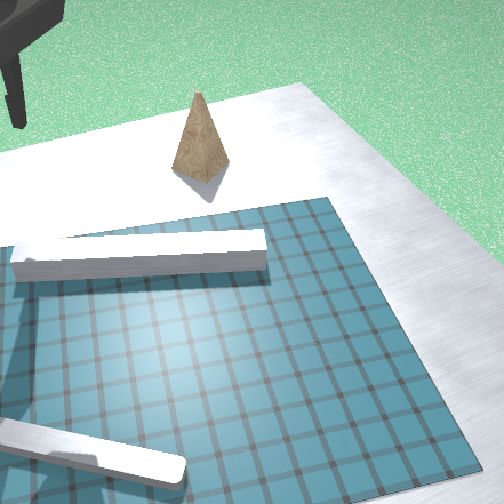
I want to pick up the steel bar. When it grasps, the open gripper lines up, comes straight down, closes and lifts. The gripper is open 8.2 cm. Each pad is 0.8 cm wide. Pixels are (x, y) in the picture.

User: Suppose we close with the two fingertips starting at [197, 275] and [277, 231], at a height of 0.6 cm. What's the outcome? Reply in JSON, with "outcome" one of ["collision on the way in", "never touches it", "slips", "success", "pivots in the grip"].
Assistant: {"outcome": "pivots in the grip"}
